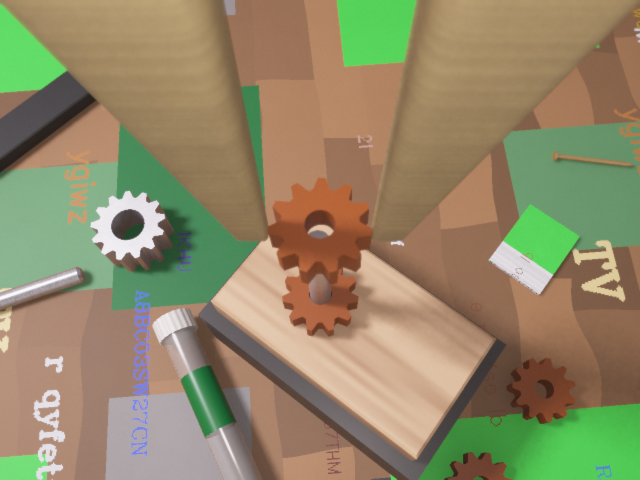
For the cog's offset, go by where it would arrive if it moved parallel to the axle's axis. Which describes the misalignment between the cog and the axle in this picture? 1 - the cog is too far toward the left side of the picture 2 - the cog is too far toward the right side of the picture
2
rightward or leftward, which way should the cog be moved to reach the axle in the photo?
leftward
